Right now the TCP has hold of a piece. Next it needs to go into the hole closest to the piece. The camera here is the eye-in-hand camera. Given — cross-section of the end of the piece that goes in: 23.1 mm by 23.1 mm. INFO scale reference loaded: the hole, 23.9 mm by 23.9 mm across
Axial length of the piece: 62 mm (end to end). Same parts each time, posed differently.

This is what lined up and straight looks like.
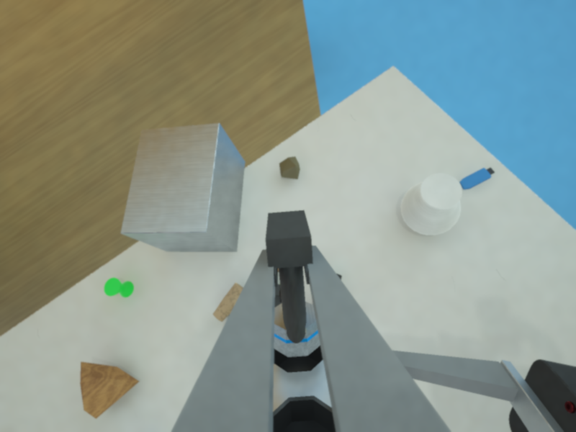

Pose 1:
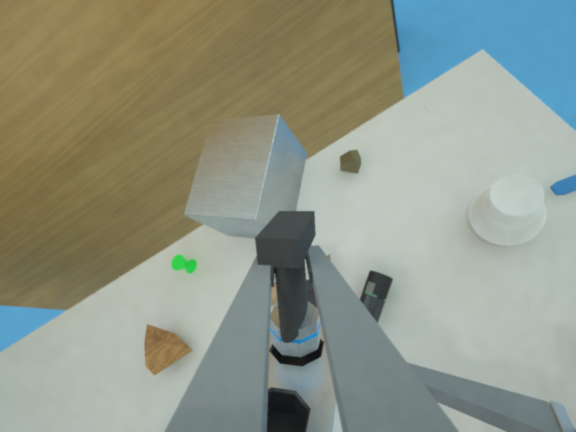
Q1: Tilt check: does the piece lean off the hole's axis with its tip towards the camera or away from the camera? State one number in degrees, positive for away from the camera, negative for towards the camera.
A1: 0
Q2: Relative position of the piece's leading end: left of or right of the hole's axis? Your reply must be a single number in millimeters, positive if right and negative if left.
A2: 0
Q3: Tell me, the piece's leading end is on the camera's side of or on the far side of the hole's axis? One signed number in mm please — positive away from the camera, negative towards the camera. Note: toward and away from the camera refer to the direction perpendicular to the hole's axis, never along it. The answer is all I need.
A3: 0

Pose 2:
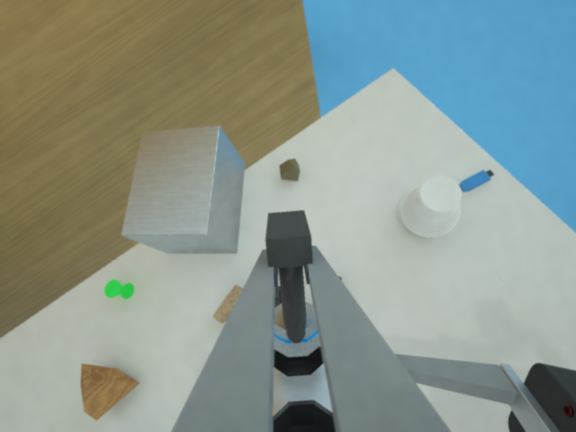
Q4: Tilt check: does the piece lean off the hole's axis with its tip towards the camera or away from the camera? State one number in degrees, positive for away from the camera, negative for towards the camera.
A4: 0
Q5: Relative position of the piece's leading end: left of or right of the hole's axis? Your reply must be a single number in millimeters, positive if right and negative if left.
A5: 0
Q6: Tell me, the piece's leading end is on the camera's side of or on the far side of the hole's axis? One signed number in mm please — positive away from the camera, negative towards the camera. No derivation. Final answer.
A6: 0

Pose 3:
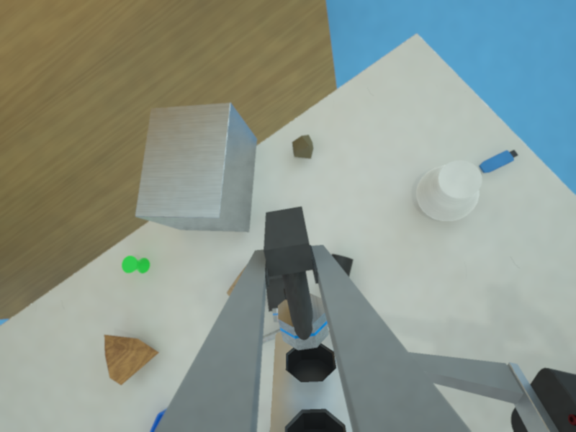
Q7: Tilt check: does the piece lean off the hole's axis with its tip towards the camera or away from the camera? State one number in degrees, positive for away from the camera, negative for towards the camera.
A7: +1
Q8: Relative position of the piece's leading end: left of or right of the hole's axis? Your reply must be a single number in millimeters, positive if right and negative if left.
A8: -1
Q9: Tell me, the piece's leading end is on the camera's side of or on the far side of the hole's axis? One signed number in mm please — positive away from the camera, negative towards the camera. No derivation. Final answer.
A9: +3

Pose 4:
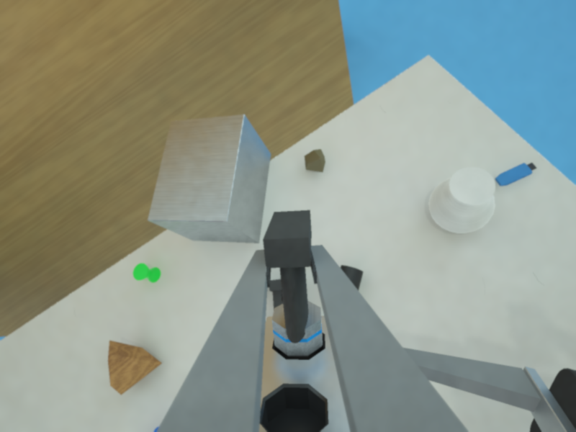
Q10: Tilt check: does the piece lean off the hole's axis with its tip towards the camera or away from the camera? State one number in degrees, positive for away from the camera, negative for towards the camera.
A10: 0
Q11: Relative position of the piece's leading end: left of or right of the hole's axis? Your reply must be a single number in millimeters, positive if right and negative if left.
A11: 0
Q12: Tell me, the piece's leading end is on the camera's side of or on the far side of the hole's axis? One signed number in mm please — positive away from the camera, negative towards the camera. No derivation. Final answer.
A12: 0

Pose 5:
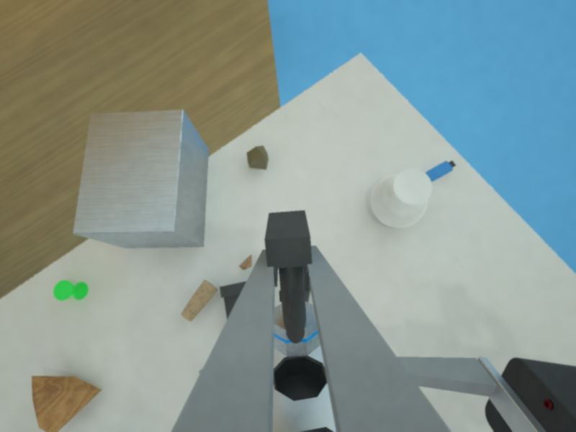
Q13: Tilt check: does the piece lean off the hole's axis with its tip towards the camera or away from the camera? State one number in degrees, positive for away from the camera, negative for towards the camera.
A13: -4
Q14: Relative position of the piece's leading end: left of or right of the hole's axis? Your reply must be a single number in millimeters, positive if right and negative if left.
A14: -1
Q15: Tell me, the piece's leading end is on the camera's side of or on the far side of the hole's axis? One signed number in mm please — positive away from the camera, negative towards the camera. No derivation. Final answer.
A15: +10

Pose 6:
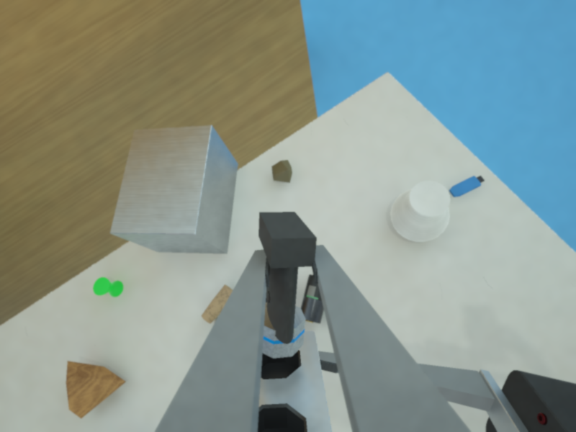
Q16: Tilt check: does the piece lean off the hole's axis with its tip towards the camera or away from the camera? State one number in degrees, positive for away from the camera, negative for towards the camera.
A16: 0
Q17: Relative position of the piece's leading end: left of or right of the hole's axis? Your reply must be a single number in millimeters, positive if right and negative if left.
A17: +2
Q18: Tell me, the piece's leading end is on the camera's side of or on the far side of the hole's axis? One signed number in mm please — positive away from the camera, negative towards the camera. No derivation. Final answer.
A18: 0

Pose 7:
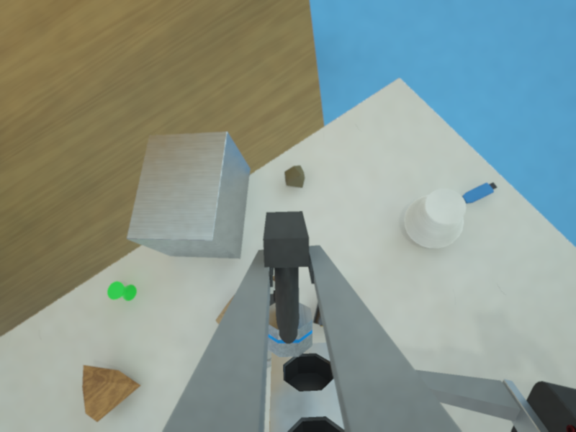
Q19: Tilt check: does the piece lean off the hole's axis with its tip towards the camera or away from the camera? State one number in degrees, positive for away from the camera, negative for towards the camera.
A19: 0
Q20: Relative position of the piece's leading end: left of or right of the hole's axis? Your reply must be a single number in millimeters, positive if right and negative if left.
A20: -9
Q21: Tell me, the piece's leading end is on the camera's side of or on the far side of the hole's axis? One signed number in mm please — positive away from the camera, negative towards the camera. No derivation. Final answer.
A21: -1
